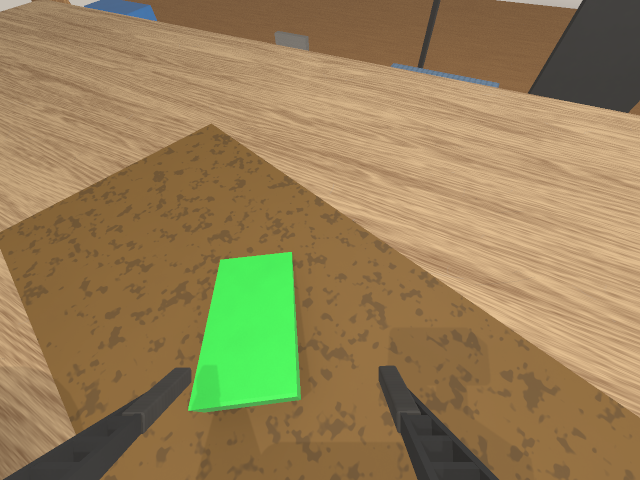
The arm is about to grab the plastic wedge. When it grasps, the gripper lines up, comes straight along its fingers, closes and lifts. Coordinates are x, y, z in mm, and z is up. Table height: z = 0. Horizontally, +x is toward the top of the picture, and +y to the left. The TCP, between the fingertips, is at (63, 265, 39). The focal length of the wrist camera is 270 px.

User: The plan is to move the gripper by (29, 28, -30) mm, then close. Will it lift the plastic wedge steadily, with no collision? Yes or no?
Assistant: Yes

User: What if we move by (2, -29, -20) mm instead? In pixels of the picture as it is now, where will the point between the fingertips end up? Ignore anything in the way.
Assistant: (340, 374)
